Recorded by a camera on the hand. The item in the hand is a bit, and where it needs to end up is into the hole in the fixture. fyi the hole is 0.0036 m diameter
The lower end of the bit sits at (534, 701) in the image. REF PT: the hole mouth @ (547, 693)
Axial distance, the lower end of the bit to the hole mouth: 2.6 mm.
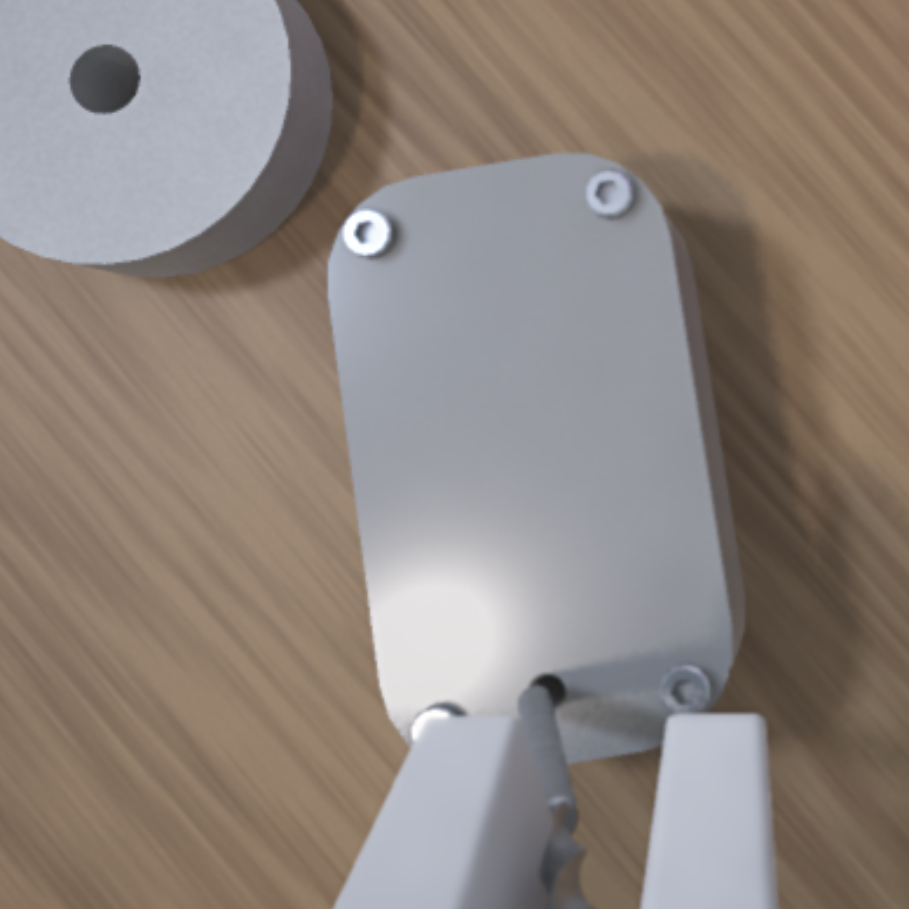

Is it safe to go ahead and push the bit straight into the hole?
No. Tilt the bit's rear end 20 degrees left and 3 degrees up in the image, pivoting on its leading end. Move the bit 1 mm right. Then slide it straight in.

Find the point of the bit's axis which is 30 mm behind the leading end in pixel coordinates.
(559, 840)

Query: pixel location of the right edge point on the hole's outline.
(564, 693)

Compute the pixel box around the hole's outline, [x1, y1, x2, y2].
[529, 675, 564, 710]

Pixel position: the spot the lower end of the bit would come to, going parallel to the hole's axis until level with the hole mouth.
(541, 694)
